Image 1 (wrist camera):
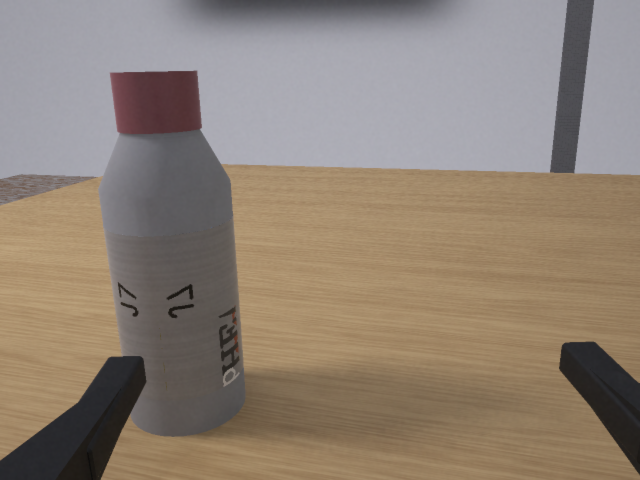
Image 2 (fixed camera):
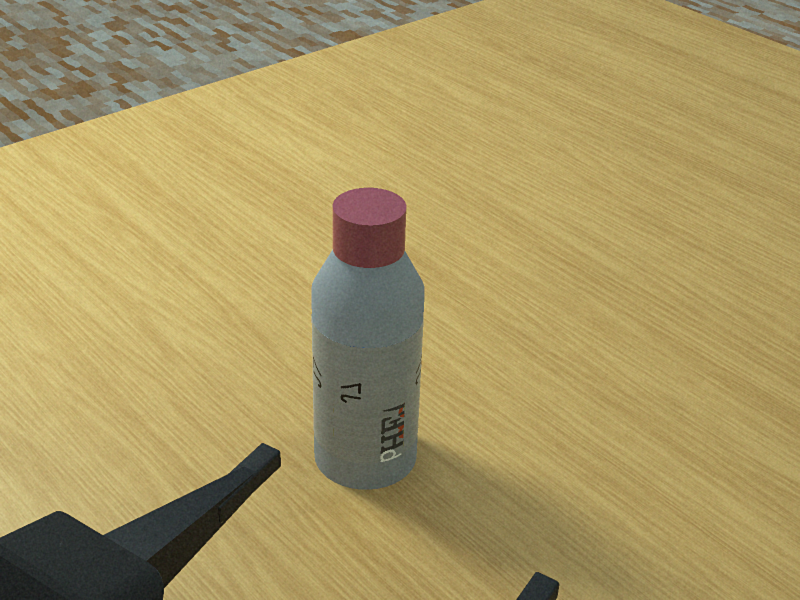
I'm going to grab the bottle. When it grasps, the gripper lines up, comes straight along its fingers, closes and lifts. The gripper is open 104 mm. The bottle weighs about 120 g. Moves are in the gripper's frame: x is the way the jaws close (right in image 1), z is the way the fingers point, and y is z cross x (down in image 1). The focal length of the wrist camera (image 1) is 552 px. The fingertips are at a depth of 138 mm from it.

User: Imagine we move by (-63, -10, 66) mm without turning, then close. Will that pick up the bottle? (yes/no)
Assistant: yes
